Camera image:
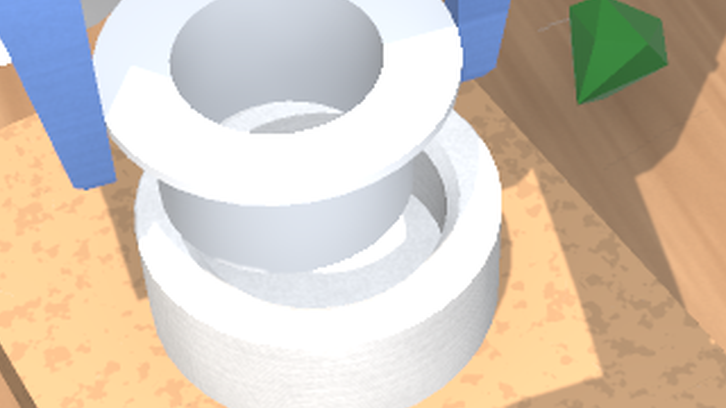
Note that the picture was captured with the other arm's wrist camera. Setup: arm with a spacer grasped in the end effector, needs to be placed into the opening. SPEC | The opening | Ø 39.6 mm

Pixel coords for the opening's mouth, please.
[318, 197]

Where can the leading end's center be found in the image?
[286, 173]

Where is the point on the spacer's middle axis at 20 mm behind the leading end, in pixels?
[279, 79]

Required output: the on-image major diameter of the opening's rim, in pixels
258 px

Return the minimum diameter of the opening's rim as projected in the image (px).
194 px

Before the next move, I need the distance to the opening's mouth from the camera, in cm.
27.1 cm

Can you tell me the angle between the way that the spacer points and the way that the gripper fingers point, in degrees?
0.5°

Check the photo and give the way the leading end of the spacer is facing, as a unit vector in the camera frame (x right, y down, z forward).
[0.01, 0.67, 0.74]

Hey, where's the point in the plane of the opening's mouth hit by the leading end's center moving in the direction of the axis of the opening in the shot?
[289, 204]

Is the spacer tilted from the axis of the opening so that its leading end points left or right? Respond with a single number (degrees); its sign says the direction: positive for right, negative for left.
-0.5

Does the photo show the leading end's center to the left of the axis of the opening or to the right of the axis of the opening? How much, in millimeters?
left, 4.4 mm

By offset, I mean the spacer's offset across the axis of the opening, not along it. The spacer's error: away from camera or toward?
Toward the camera.

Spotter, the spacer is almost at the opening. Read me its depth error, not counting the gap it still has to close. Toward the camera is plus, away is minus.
+1.0 mm

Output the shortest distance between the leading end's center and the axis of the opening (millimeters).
4.5 mm
